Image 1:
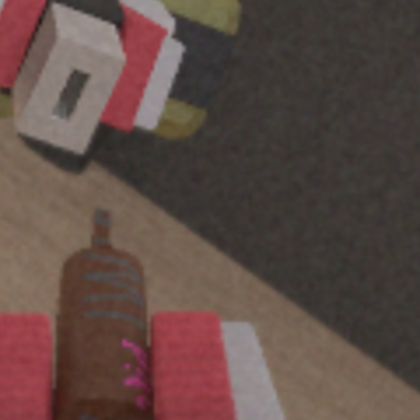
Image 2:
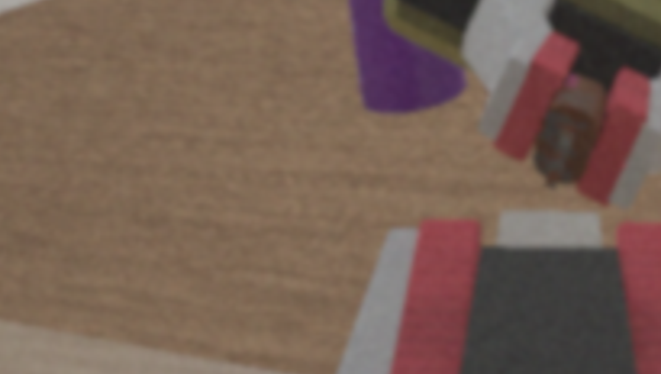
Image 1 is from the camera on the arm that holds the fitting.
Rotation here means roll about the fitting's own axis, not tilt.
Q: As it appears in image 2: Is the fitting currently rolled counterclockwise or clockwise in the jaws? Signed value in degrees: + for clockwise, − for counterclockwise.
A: -6
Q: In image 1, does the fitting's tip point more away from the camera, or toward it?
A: Away
